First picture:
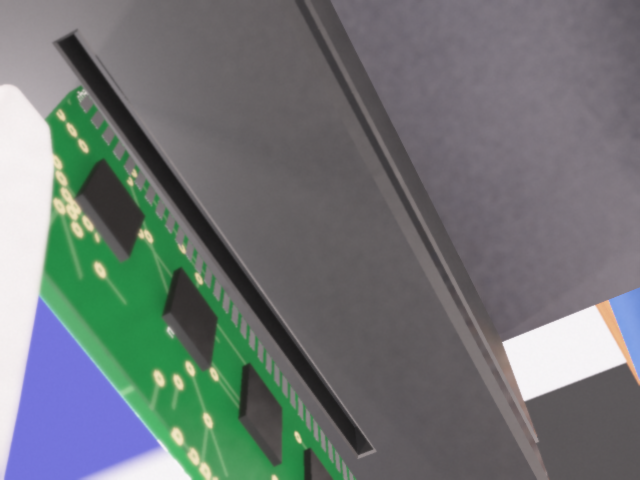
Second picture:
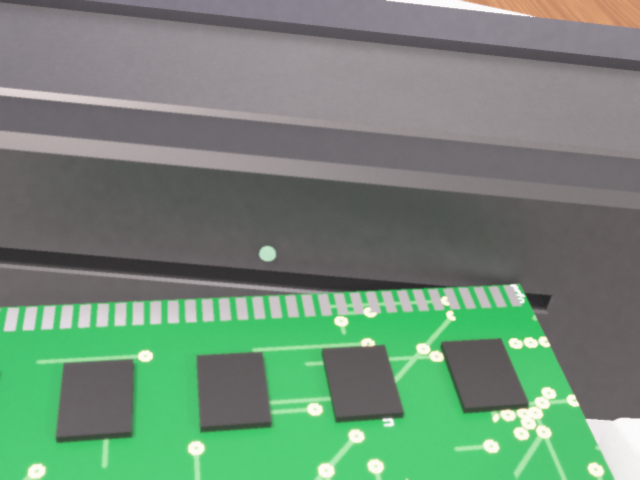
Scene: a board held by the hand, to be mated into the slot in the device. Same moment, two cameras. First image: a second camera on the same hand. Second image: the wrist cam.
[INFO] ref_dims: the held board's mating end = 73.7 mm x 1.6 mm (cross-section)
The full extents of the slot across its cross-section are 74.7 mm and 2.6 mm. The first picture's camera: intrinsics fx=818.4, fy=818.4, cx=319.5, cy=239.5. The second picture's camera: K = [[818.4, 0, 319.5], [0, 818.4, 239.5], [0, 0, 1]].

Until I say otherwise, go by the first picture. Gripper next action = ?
Tilt the board's rear end 9.3° away from the camera, pivoting on its leading end. Shift the board 1 mm left and 4 mm towards the camera. Then slide it straight in.
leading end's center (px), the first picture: (251, 339)
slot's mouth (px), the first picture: (244, 285)
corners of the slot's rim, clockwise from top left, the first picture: (59, 48), (80, 37), (372, 448), (356, 454)
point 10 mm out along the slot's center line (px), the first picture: (243, 337)
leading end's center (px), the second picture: (230, 300)
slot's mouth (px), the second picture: (265, 280)
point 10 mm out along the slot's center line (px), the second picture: (260, 334)
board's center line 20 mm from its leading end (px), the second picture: (244, 437)
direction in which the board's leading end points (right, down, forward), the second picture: [-0.15, -0.65, 0.75]
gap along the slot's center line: 6 mm
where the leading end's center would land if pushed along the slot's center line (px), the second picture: (234, 270)
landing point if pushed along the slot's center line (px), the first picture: (252, 309)
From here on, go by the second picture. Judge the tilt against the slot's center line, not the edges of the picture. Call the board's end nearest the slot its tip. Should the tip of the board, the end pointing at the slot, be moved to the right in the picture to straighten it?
Yes
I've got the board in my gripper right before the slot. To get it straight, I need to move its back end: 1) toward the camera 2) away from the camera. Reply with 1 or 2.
1
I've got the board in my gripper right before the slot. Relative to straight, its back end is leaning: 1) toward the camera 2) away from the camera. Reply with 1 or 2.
2
